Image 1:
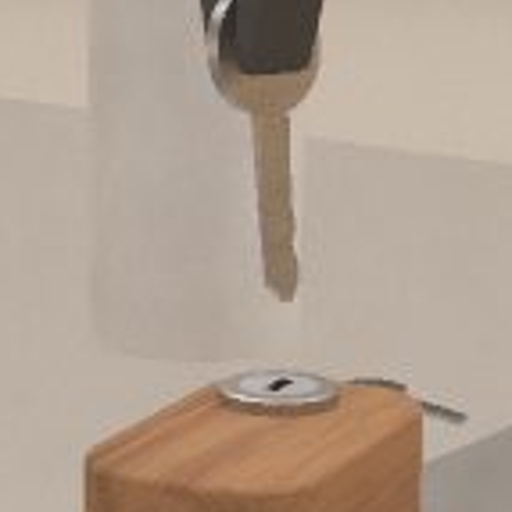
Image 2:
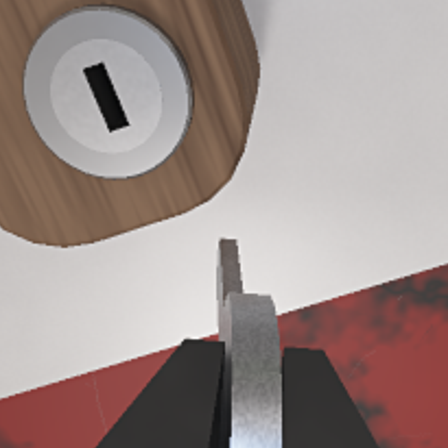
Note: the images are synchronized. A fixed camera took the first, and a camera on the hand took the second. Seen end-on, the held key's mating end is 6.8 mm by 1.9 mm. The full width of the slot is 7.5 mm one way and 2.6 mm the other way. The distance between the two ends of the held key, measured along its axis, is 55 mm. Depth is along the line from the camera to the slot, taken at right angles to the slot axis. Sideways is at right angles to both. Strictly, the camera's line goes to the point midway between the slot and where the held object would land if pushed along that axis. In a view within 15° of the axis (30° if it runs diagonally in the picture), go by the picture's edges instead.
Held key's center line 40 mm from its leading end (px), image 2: (239, 433)
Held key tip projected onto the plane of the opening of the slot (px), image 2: (231, 233)
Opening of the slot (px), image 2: (106, 97)

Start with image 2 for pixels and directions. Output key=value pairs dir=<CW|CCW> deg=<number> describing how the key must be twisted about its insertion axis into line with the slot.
dir=CCW deg=24

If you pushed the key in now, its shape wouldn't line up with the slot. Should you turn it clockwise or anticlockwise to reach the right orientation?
Turn it anticlockwise.

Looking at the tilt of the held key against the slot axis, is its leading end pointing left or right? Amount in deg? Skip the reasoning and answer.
Left, 4°
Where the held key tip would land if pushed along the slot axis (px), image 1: (284, 352)
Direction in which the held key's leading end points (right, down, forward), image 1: [0.08, 0.99, 0.14]
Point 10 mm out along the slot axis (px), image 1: (280, 325)
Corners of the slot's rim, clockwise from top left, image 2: (82, 69), (103, 61), (130, 125), (109, 132)
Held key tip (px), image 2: (225, 259)
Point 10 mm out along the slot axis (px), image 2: (87, 115)

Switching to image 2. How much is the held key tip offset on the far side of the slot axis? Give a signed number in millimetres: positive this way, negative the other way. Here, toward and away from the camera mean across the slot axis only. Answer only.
7.6

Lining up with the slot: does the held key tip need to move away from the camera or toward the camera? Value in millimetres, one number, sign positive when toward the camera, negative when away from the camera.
7.6

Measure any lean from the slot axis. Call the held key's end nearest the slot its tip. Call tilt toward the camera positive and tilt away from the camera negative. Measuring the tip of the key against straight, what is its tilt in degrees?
-5°
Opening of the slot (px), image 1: (279, 385)
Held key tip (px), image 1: (285, 300)

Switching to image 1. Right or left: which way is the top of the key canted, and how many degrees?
Left, 6 degrees

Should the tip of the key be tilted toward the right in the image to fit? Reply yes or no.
no
